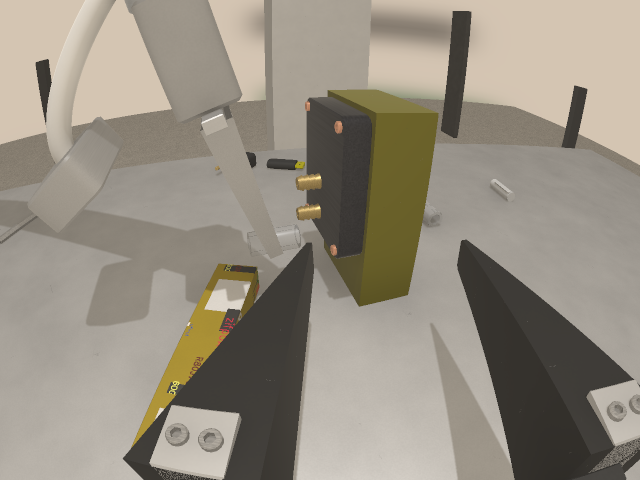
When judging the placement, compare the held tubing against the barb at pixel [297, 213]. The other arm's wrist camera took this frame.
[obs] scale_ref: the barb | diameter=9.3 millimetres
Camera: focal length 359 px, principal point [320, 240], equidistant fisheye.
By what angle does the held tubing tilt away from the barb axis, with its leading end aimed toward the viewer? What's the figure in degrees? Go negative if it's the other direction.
-2.0
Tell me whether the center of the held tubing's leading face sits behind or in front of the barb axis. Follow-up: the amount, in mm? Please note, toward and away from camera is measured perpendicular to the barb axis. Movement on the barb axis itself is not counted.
Unclear from this view: somewhere between 2.0 mm behind and 14.0 mm behind. I'd look again from closer, or from another side.
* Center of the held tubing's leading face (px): [297, 235]
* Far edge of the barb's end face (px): [296, 214]
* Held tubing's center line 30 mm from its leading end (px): [250, 244]
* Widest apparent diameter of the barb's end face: 12 px
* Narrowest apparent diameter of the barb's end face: 3 px
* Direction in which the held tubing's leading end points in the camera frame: [0.94, -0.18, 0.30]
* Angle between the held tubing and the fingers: 73.3°
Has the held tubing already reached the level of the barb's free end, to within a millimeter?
Yes
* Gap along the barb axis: 0.5 mm
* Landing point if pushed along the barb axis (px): [298, 235]
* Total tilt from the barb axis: 2.4°
